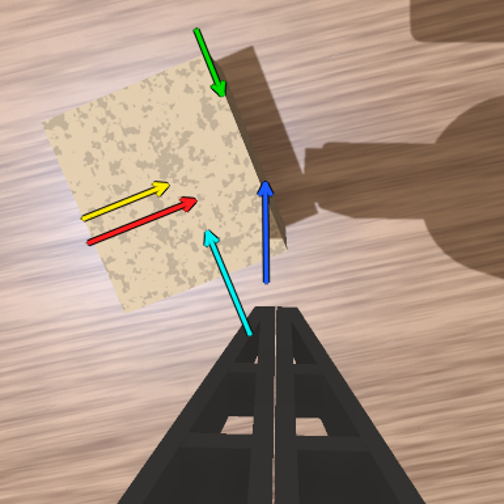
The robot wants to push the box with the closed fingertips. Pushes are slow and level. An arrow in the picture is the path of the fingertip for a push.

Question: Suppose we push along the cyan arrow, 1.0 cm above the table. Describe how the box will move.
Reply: It slides along with almost no turn.
